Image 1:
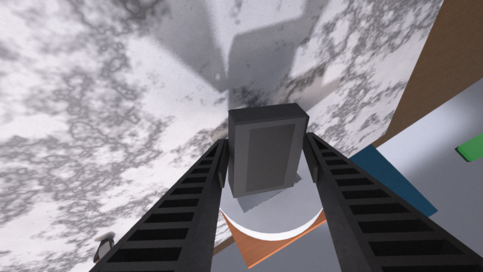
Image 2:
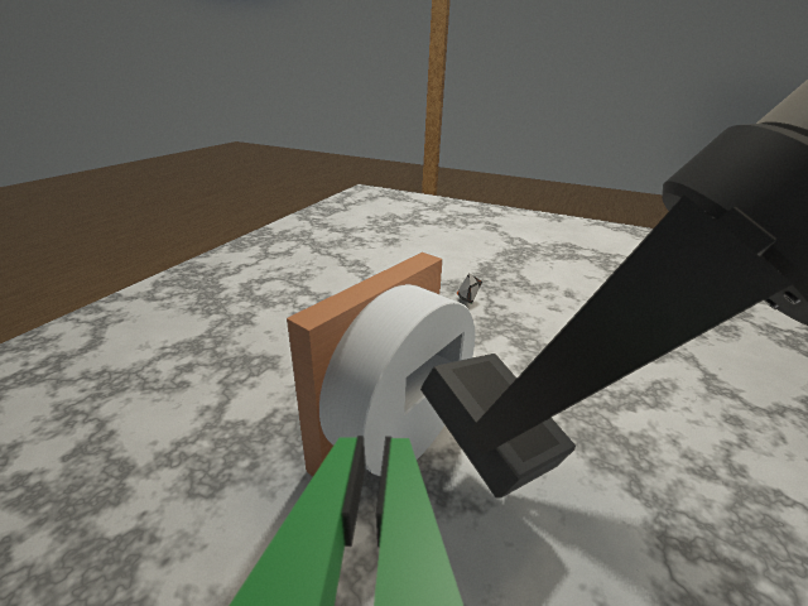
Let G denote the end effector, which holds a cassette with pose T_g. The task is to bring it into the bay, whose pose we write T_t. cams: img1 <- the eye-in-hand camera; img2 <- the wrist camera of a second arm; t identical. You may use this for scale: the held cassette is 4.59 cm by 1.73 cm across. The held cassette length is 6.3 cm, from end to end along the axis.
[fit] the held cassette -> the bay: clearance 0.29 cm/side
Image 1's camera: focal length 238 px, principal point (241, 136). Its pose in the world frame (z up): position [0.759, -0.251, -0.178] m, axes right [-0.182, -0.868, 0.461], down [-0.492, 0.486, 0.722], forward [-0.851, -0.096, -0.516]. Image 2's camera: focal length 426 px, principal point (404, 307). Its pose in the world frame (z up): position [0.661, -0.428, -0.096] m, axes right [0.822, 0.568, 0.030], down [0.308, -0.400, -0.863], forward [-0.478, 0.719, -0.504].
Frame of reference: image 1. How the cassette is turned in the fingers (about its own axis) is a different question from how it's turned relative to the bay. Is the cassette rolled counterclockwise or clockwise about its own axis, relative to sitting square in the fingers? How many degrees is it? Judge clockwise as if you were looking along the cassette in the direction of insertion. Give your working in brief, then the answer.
Across its leading end, its midline runs from (232, 190) to (286, 180)
Square in the fingers, that would run from (231, 183) to (289, 186)
So it's rolled about 18° counterclockwise
So: 18° counterclockwise
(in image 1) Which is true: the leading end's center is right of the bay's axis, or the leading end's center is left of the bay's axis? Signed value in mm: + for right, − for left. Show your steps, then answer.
Leading end at (260, 184), bay at (266, 182)
Gap along the axis ≈ 9.5 mm
Pushed straight in, it lands at (261, 189)
Its miss has a component of 6.0 px left
Scale that way ≈ 1.27 px/mm
Offset = 6.0 / 1.27 = 4.7 mm
So: -4.7
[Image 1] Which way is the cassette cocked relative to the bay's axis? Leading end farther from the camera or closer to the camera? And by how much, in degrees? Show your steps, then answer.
If it were straight, the cassette would be seen about 20° from end-on
It's seen about 43° from end-on
Its back end leans 43 - 20 = 23° farther from the camera, so its leading end points closer to the camera
So: 23° closer
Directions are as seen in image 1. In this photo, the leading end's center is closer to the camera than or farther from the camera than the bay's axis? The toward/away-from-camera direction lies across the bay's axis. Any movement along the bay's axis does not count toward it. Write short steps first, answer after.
Image 1: leading end at (260, 184), bay at (266, 182)
Image 2: leading end at (458, 368), bay at (436, 371)
Let g be the gap along the axis, d the offset away from image 1's camera, and s the offset to the right in image 1
s ≈ -4.7 mm
In image 1 it looks -1.3 mm out along the axis: 0.35 g + 0.94 d + 0.03 s = -1.3
In image 2 it looks 9.8 mm out along the axis: 0.91 g + 0.14 d - 0.39 s = 9.8
Solving: g = 9.5 mm, d = -4.8 mm
So: Closer
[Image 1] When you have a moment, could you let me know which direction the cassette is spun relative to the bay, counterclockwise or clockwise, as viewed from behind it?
Clockwise
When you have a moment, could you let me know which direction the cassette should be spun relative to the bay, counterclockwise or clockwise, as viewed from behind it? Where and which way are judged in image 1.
Counterclockwise
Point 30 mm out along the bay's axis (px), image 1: (264, 166)
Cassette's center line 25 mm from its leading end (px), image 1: (263, 159)
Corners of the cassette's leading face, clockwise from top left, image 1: (230, 182), (283, 173), (290, 186), (234, 197)
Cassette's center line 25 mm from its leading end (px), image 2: (487, 406)
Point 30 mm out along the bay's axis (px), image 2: (485, 396)
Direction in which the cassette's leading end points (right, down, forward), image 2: [-0.51, -0.66, 0.55]
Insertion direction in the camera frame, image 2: [-0.78, -0.33, 0.52]
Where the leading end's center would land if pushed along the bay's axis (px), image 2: (443, 361)
